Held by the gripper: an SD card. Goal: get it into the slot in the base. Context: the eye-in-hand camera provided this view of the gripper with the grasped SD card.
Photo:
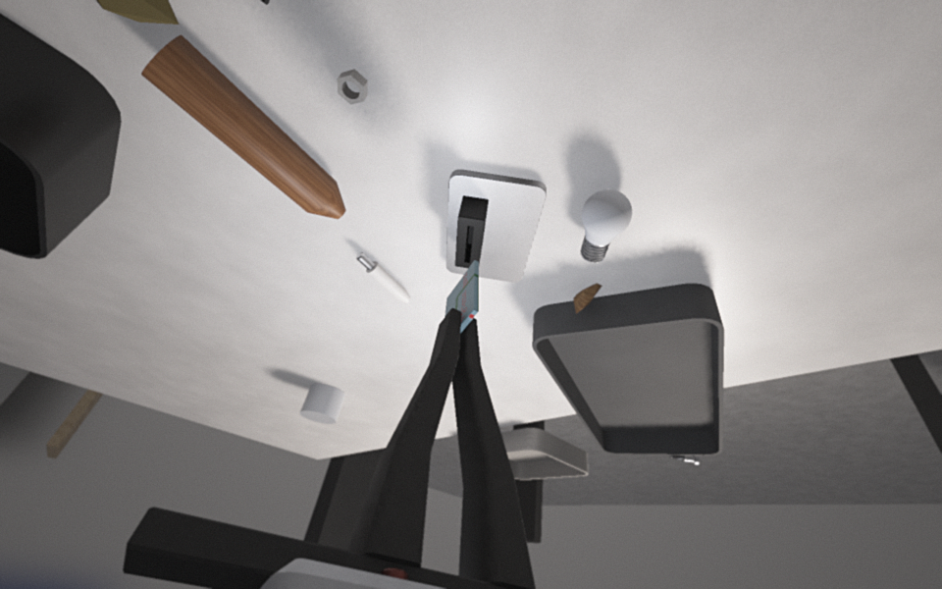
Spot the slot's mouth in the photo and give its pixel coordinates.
(468, 245)

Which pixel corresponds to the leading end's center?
(462, 280)

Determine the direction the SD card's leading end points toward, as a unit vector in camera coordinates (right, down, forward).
[0.02, -0.62, 0.79]

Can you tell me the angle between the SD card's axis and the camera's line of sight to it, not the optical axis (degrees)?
36°

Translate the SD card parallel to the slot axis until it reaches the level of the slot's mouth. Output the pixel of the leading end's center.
(468, 247)

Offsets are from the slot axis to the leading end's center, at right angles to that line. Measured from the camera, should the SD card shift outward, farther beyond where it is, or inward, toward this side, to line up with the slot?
Inward

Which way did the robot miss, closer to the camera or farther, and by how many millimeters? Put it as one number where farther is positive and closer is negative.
+1 mm

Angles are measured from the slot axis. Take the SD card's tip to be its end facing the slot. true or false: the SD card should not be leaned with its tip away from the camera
true

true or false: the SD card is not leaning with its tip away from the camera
false

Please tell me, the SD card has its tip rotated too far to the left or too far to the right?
Too far to the left.

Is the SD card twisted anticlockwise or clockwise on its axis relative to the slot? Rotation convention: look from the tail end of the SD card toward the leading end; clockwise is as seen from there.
Clockwise

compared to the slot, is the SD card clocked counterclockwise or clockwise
clockwise
